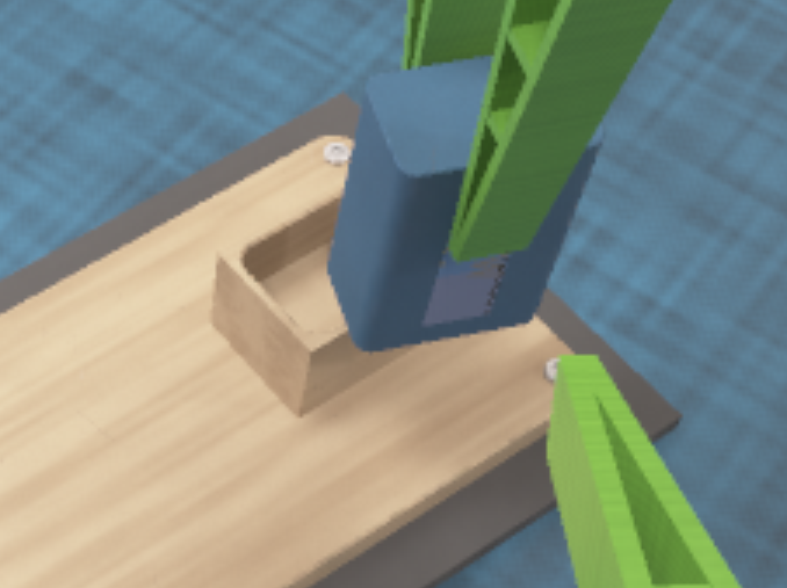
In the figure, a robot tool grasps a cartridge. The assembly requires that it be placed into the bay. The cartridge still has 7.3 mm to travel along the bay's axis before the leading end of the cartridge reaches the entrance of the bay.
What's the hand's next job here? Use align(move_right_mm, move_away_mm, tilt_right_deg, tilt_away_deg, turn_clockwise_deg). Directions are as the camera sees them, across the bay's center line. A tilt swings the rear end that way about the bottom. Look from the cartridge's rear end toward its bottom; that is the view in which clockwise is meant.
align(-13.6, 9.7, -1, 0, -22)
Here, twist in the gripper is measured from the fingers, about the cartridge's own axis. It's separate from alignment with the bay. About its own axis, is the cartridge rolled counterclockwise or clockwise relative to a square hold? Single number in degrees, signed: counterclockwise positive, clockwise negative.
-1
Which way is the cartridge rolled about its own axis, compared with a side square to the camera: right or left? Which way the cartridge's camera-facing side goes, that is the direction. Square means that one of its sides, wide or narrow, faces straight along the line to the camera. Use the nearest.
right
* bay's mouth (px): (347, 252)
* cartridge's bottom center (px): (429, 291)
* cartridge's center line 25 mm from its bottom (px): (461, 186)
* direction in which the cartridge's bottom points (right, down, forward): [0.01, 0.53, 0.85]
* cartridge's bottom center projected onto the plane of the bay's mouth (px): (422, 319)
